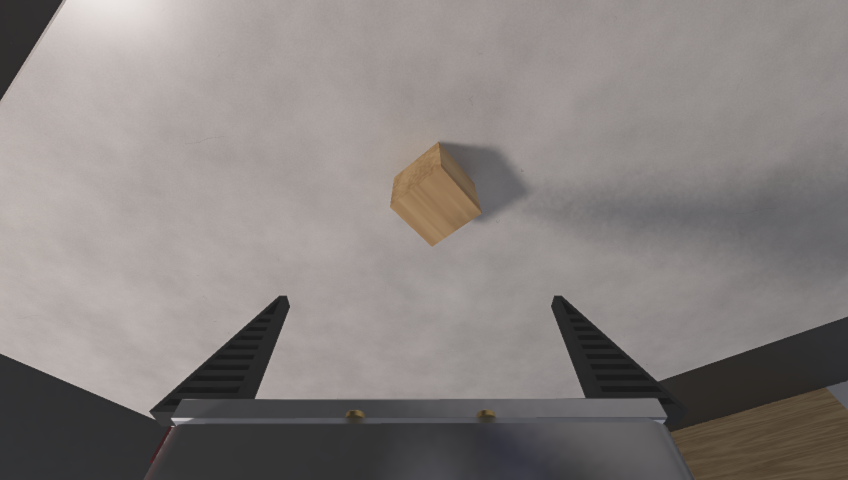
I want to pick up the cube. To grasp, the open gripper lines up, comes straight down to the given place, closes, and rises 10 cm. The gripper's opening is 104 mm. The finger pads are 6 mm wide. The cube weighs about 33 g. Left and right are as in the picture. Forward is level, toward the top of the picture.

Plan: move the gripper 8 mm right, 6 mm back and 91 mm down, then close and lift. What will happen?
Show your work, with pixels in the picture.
Open fingertips: (349, 199) and (520, 199)
Their height above the table: 25 mm
Way in: clear.
The fingers overlap it by 13 mm from their tips.
Width at the pads: 52 mm
Once gripped, the pads press on it head-on.
Weight: about 33 g
Center of mass: (435, 194), 2 mm horizontally from the middle of where it's gripped
The pads can hold that.
Answer: It's held firmly, and lifts cleanly.
